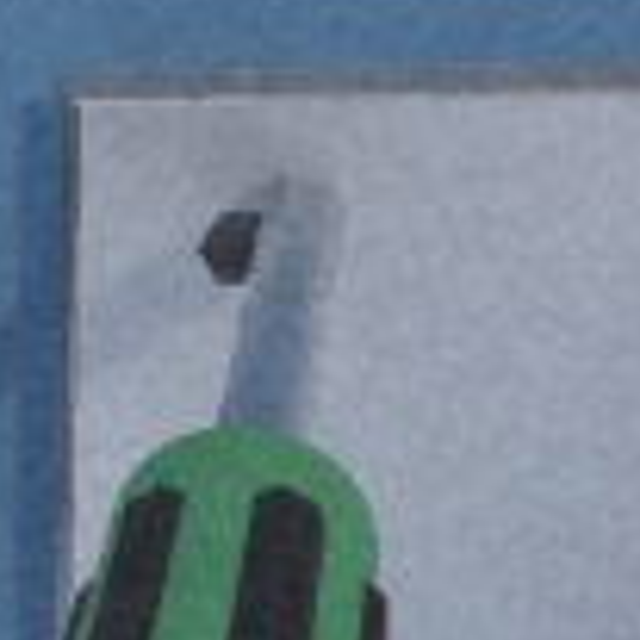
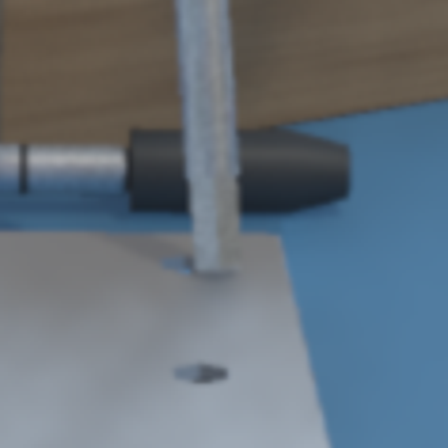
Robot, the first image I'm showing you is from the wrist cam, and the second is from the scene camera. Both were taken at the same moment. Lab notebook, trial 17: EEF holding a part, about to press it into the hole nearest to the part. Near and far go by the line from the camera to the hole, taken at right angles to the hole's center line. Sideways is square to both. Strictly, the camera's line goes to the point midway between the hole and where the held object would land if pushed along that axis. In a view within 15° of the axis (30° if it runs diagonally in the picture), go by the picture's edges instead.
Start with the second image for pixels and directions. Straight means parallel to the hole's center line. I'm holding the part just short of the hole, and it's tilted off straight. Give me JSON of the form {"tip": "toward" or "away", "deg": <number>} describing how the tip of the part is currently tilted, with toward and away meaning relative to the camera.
{"tip": "toward", "deg": 14}
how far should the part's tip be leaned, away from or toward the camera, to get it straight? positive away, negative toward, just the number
+14°
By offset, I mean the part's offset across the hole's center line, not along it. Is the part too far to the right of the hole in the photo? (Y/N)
Y
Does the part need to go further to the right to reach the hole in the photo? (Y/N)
N
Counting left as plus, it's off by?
-3.5 mm
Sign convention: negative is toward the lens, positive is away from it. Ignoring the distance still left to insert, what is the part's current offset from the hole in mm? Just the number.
-4.1
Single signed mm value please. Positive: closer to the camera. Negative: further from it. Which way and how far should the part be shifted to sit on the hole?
-4.1
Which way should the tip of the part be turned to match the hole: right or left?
Left
